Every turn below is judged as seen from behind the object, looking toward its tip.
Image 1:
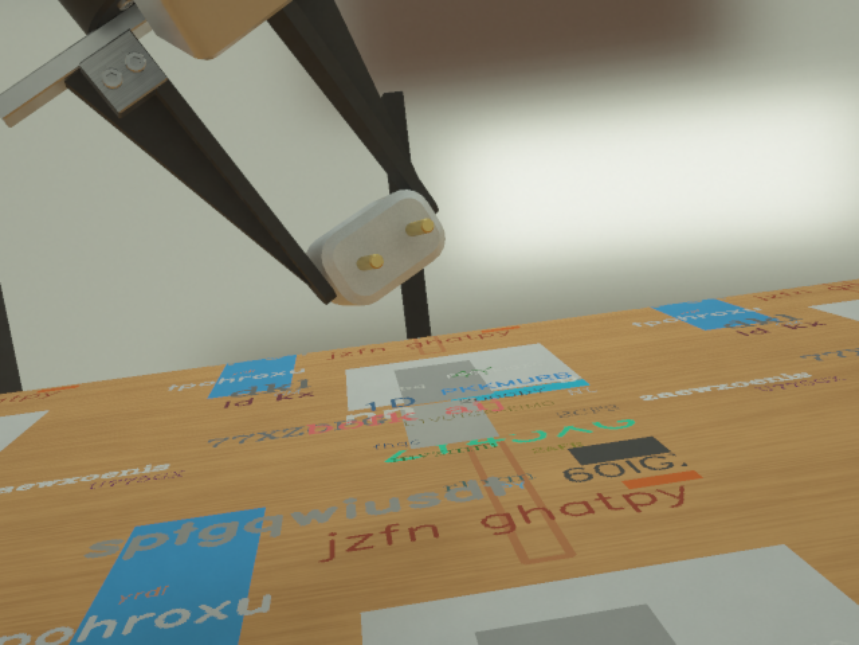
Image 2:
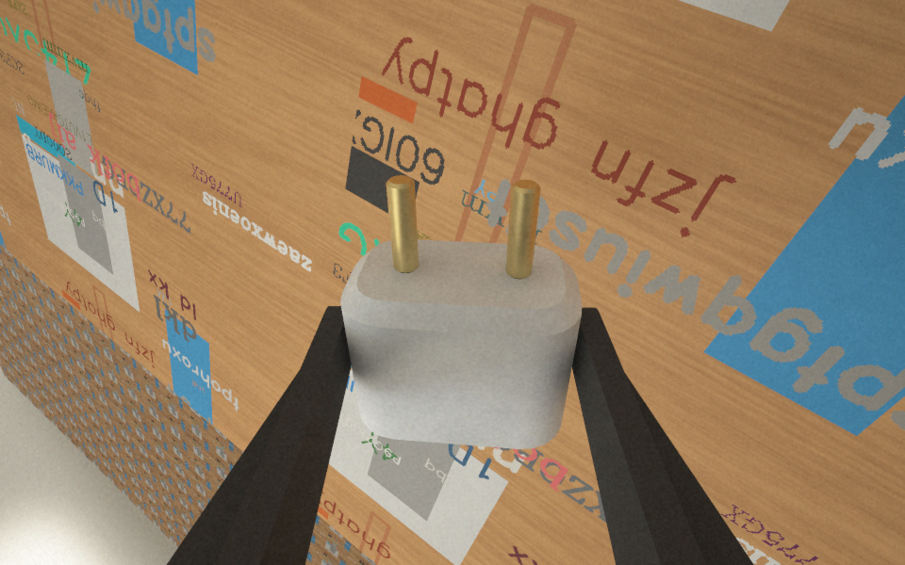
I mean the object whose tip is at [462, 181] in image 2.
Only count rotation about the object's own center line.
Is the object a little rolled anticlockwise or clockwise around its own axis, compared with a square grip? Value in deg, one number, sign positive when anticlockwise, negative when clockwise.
+5

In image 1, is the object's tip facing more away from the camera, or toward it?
toward
